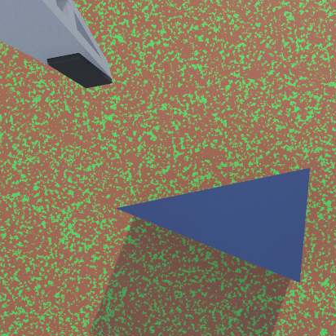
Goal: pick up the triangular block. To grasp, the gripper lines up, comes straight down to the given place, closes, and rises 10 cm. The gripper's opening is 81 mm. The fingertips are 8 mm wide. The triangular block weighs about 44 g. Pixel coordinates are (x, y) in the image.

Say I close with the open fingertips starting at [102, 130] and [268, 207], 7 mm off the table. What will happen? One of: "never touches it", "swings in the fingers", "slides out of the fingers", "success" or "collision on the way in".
collision on the way in
